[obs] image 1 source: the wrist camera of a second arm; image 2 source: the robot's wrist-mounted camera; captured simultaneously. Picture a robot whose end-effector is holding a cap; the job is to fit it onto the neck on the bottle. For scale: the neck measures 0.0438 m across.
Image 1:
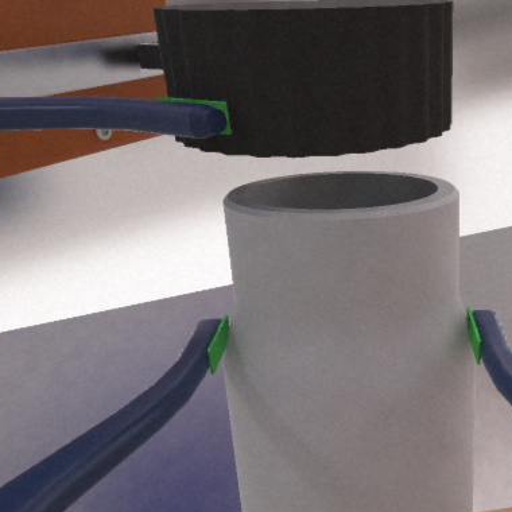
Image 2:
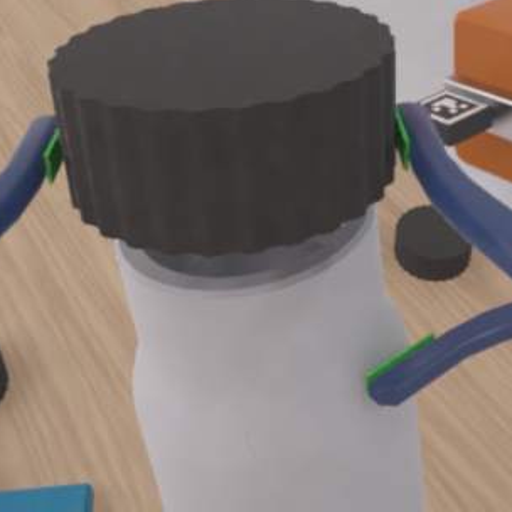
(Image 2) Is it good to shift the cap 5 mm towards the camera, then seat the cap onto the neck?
Not yet. That move goes the wrong way. Swing the cap's tail end 5 degrees left and 2 degrees towards the camera, pivoting on its leading end. Move the cap 5 mm away from the camera. Then push it straight on.
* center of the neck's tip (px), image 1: (342, 188)
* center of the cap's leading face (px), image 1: (315, 126)
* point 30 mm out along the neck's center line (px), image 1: (333, 12)
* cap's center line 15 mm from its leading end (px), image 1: (309, 38)
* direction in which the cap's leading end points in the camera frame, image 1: [0.02, 0.89, 0.45]
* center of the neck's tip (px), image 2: (244, 210)
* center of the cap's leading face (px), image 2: (235, 167)
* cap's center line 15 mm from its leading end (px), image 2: (226, 77)
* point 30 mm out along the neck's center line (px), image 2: (213, 44)
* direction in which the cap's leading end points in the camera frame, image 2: [0.05, 0.92, 0.39]
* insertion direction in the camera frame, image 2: [0.12, 0.89, 0.44]
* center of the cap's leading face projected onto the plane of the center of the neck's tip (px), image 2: (246, 226)
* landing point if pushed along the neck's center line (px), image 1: (319, 187)
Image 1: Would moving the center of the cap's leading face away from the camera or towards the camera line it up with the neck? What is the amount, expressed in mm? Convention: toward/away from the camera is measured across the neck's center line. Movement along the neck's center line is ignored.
3 mm towards
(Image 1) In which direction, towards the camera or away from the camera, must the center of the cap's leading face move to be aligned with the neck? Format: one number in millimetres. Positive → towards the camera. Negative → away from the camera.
3
